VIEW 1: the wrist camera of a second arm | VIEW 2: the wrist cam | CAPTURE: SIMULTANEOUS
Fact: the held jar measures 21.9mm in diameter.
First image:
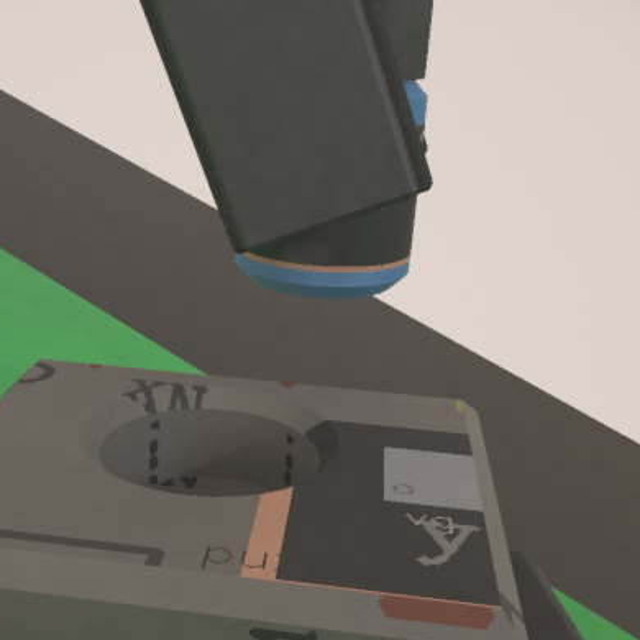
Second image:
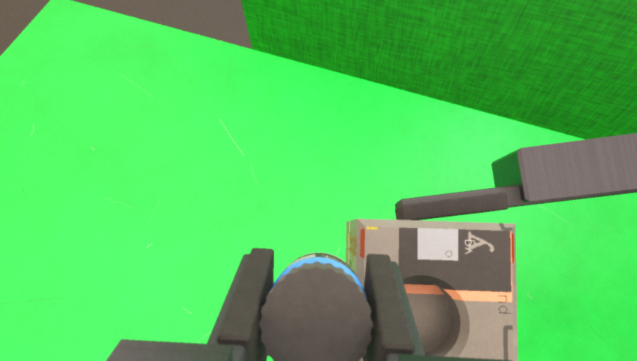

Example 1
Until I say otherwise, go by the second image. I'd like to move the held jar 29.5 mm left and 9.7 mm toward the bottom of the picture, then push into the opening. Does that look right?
Not yet. That move goes the wrong way. Shift the held jar 29.5 mm right and 9.7 mm toward the bottom of the picture. Then slide it straight in.
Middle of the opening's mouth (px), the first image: (210, 434)
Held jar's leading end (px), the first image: (320, 279)
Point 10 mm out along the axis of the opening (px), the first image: (214, 344)
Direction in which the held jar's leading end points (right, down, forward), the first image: [-0.04, 0.93, 0.37]
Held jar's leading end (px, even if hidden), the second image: (318, 293)
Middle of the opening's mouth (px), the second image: (422, 323)
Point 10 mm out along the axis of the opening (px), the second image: (430, 331)
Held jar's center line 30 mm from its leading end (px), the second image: (316, 316)
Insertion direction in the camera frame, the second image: [0.01, 0.11, 0.99]
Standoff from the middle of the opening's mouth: 9.6 mm
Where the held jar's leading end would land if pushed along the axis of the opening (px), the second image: (318, 288)
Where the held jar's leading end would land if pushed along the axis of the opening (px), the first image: (314, 349)
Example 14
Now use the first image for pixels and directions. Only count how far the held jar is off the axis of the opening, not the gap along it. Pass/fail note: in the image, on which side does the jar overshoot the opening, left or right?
Right
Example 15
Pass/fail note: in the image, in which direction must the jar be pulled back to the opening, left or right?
Left
